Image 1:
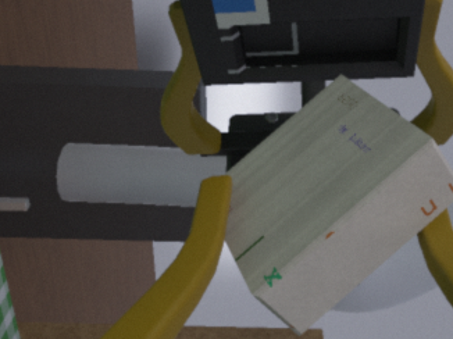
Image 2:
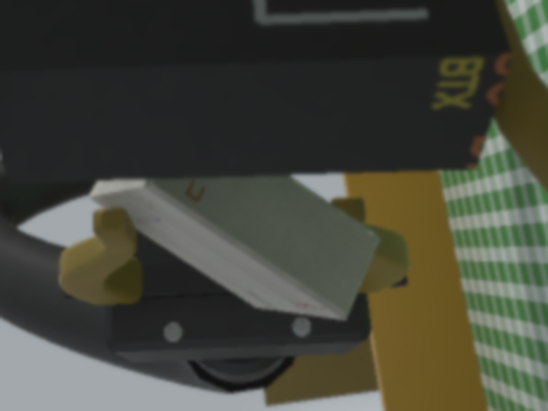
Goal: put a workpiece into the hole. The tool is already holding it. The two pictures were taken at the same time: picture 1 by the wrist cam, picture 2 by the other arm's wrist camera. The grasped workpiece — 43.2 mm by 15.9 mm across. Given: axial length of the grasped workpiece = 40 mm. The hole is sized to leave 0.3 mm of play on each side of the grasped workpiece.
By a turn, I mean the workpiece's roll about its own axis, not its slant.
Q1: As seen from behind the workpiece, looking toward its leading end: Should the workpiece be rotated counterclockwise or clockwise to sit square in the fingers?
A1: Clockwise
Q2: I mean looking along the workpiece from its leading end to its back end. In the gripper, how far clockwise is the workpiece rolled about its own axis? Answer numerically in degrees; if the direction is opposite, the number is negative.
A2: +33
